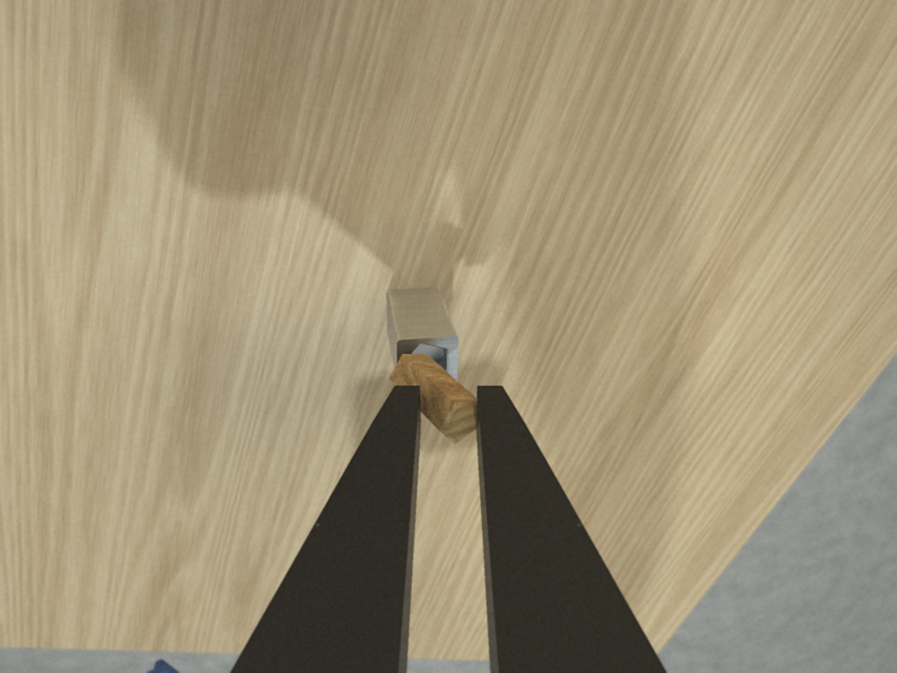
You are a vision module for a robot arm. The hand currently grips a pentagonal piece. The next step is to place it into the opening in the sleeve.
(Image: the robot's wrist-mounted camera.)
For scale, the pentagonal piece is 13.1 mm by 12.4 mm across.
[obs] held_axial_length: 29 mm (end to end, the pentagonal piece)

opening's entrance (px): [427, 363]
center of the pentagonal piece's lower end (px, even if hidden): [408, 369]
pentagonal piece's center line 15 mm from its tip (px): [435, 395]
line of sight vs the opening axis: 34.4°
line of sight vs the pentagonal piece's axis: 42.4°
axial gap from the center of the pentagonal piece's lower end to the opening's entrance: 4 mm
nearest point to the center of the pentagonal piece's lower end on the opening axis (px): [429, 370]
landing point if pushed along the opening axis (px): [407, 362]
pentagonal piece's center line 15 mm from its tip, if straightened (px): [415, 401]

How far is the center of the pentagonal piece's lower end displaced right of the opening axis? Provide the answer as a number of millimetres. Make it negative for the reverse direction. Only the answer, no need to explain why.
-6

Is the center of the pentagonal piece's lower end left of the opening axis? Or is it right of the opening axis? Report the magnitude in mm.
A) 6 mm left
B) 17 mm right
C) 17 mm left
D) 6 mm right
A

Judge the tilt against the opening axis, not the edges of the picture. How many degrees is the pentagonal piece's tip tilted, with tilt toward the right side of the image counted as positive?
-21.7°

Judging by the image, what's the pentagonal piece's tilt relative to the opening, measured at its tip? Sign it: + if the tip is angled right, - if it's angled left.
-21.7°

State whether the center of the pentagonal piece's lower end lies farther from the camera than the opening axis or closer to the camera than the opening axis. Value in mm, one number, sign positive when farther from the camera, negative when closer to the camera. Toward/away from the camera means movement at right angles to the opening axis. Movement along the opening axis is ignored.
-2

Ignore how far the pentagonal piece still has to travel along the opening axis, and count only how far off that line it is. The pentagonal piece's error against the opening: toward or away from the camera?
Toward
